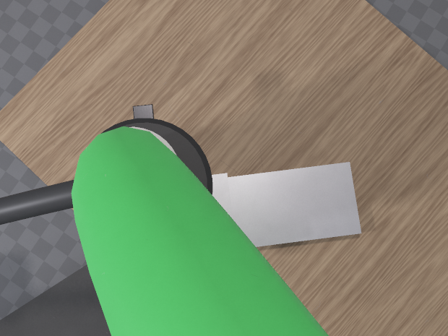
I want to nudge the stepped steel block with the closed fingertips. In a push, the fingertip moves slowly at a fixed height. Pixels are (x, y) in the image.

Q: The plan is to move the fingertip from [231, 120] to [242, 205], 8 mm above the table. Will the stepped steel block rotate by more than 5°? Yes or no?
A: No
